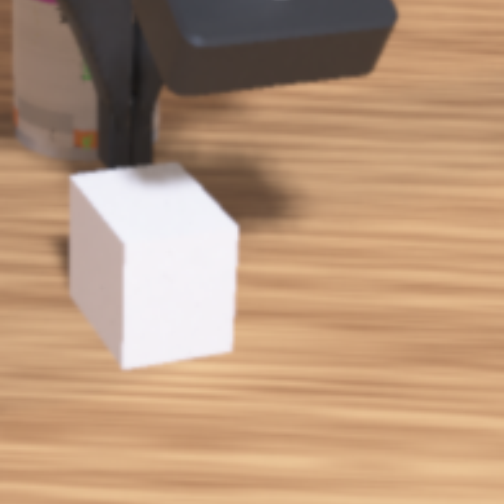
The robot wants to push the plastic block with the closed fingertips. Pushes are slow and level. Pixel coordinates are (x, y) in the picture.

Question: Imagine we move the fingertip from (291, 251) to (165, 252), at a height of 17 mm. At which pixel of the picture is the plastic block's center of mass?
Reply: (150, 263)

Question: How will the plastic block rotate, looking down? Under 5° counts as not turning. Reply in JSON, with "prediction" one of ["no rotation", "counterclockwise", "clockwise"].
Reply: {"prediction": "counterclockwise"}
